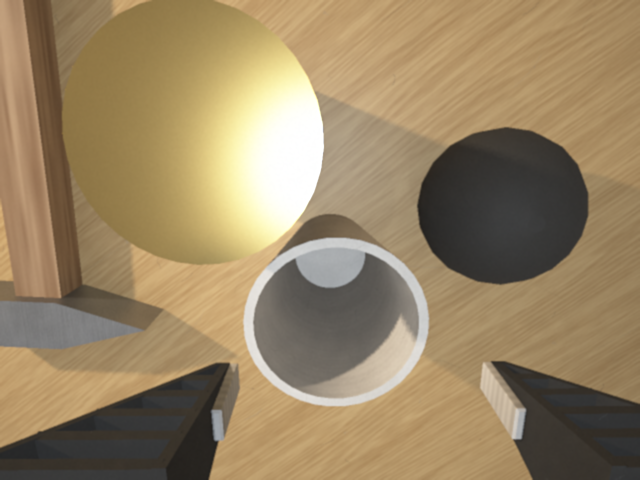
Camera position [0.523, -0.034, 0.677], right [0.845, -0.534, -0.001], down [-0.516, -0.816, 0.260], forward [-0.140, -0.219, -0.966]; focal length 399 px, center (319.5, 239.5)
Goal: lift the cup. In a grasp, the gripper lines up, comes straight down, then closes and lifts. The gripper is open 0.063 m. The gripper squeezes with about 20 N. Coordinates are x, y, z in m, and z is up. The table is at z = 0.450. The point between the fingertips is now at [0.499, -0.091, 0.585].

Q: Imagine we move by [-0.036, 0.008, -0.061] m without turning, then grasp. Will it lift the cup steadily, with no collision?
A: Yes.

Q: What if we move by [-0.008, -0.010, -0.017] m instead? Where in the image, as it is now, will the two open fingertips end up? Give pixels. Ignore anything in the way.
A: [247, 378] and [449, 377]

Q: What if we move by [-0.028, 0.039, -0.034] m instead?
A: [121, 269] and [311, 268]

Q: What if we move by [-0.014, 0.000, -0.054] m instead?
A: [236, 312] and [395, 311]

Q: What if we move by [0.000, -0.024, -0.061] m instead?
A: [300, 332] and [449, 331]
